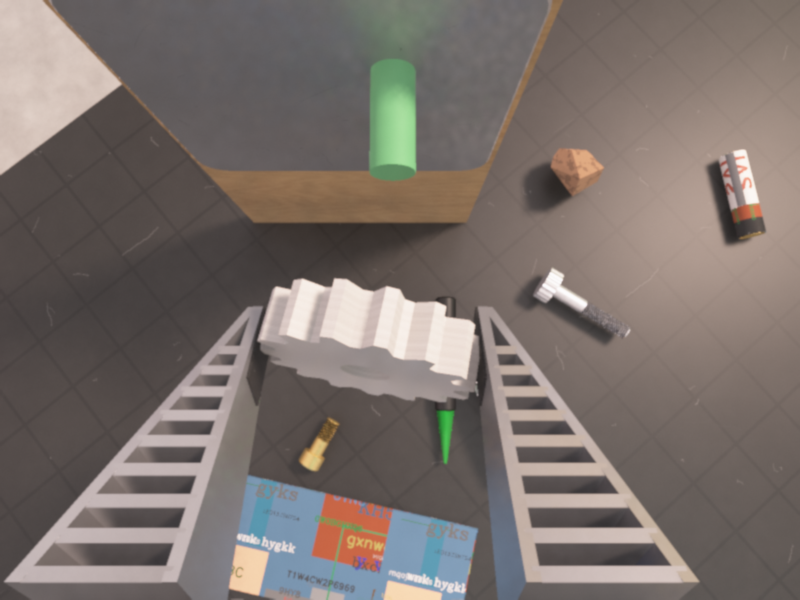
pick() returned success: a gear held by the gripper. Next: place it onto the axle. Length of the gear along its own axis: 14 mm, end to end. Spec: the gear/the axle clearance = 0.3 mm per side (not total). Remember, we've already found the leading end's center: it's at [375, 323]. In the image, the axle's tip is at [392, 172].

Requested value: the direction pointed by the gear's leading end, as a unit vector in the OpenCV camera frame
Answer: [0.19, -0.92, 0.35]
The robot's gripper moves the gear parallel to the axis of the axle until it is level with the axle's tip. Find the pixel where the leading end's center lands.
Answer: [376, 174]
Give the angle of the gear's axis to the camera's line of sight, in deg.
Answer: 73°
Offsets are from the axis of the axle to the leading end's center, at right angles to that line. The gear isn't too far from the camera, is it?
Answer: Yes, it is.
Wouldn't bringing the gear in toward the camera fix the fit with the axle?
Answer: Yes
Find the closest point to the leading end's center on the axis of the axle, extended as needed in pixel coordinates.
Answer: [392, 323]
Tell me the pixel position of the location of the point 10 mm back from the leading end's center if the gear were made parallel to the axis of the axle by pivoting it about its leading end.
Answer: [375, 360]
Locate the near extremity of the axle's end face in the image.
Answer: [393, 163]
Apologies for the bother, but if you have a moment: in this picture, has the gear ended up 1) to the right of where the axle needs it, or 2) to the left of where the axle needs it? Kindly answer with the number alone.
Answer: 2
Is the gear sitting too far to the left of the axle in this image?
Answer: Yes
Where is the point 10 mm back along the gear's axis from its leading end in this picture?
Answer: [368, 358]
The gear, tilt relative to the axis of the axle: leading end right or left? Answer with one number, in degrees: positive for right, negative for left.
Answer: 11
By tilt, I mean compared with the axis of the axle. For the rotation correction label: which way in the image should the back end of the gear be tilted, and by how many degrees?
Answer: Right, 11°
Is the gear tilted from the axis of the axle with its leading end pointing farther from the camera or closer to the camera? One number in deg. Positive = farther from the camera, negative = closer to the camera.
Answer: 13
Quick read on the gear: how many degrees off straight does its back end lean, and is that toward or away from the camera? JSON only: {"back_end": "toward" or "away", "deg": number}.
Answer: {"back_end": "toward", "deg": 13}
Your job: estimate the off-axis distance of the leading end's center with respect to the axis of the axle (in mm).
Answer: 4.8 mm
